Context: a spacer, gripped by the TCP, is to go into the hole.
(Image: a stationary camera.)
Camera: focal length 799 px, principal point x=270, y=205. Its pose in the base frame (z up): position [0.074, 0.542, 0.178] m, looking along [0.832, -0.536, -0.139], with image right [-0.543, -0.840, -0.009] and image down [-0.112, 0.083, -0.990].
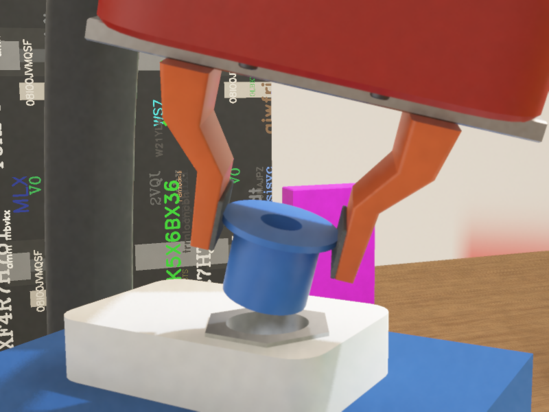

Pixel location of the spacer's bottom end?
x=264, y=294

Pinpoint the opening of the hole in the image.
x=267, y=322

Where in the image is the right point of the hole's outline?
x=309, y=321

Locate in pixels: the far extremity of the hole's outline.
x=267, y=311

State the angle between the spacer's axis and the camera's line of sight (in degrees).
65

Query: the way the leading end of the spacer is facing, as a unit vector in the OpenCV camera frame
[-0.21, 0.93, 0.31]

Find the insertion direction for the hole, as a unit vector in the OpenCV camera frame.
[0.01, 0.99, 0.14]

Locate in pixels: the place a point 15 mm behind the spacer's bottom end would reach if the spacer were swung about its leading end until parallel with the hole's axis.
x=264, y=245

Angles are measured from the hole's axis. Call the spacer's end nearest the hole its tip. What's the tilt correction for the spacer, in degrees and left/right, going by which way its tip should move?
12° right

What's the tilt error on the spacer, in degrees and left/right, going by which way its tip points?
12° left

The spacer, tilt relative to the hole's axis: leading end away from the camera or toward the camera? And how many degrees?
11° away

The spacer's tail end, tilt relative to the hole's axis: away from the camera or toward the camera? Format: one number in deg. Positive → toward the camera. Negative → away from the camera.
11

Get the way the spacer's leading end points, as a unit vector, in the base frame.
[0.27, 0.08, -0.96]

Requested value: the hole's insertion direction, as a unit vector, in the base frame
[0.00, 0.00, -1.00]

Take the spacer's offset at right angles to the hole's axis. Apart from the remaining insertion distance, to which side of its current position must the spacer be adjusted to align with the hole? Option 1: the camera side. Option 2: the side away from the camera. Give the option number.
2

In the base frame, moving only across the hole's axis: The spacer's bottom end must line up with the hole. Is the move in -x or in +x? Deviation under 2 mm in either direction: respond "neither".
+x
